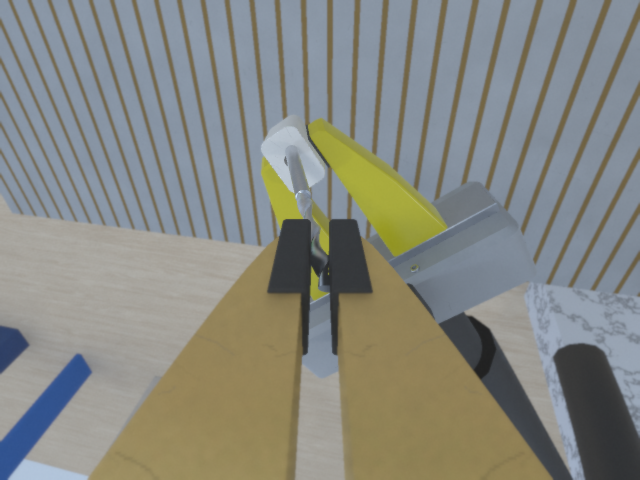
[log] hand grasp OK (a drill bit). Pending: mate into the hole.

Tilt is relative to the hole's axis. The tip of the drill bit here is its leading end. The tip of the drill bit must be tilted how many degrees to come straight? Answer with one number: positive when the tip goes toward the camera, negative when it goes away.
-9°
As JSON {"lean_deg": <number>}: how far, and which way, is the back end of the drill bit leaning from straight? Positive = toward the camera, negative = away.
{"lean_deg": -9}
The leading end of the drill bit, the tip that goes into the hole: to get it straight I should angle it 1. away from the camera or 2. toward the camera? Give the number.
1
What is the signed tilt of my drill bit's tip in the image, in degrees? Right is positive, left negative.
-13°
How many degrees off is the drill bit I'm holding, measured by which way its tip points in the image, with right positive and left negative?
-13°
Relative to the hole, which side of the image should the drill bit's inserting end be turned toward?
Right
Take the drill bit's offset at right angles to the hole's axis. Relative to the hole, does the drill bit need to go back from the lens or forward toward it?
Back from the lens, 4 mm.
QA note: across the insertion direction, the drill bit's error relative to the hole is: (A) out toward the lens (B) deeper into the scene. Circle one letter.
A
